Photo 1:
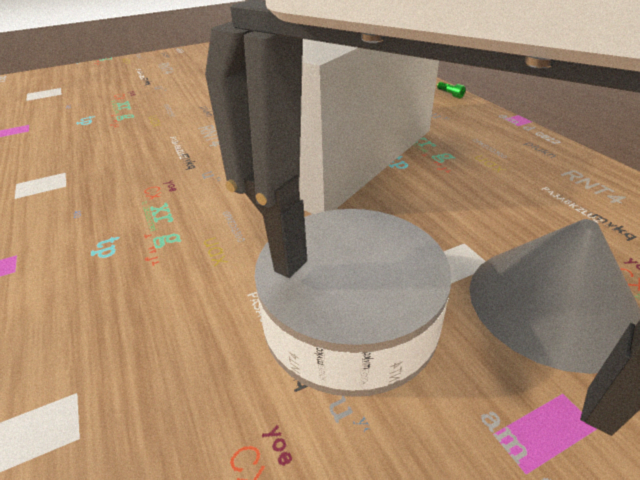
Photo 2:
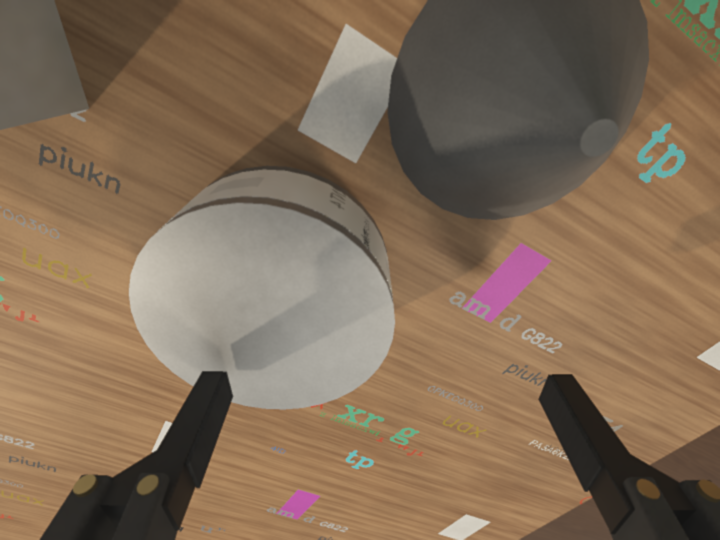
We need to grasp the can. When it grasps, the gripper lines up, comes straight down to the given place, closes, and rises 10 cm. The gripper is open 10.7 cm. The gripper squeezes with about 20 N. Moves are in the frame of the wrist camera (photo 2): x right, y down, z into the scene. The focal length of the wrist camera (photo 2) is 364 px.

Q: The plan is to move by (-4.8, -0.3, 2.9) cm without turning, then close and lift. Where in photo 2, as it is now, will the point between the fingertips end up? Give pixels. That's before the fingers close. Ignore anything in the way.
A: (268, 357)

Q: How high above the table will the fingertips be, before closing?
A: 1.5 cm

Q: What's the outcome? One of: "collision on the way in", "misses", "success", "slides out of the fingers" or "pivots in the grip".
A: slides out of the fingers
